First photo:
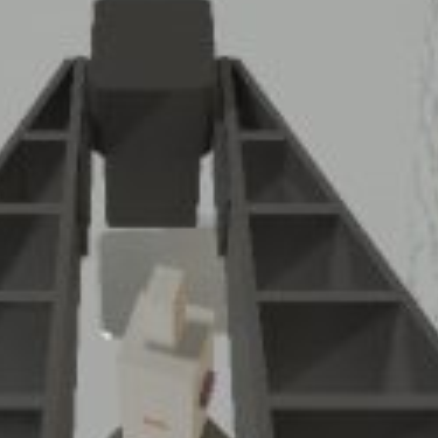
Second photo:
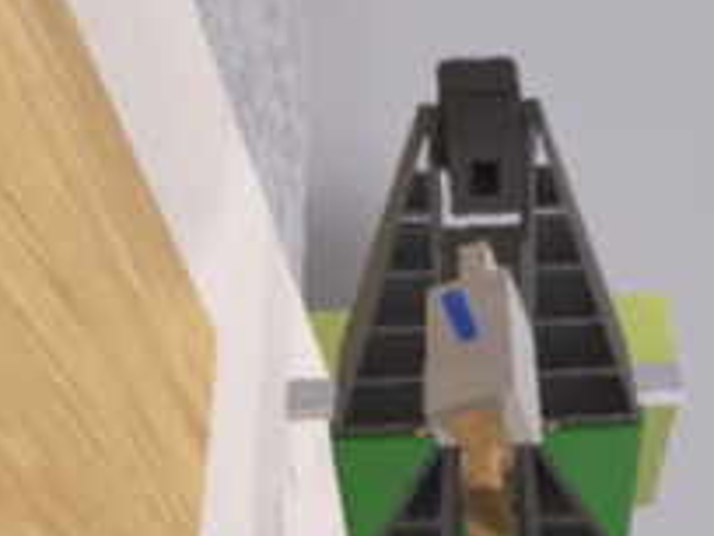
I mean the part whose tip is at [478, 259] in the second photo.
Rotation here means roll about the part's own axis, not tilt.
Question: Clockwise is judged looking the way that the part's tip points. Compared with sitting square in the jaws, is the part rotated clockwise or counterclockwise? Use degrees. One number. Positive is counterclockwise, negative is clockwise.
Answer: 18
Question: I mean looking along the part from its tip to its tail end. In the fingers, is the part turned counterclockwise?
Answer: no
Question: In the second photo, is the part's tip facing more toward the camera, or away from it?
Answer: away
